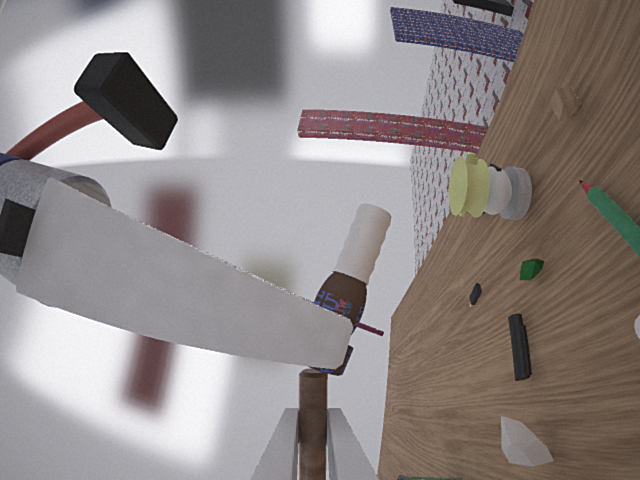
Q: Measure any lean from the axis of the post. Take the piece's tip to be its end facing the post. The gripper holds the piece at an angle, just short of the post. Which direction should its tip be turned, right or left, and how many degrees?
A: Right, 22 degrees

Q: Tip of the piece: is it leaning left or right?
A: Left.

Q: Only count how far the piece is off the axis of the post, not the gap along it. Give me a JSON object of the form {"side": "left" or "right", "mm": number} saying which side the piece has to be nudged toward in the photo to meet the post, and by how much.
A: {"side": "left", "mm": 1}

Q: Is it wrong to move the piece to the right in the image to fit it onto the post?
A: Yes

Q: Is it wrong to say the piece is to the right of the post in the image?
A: No

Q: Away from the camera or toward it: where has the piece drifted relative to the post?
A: Toward it

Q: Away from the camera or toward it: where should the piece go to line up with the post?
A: Away from it

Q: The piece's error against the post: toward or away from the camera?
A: Toward
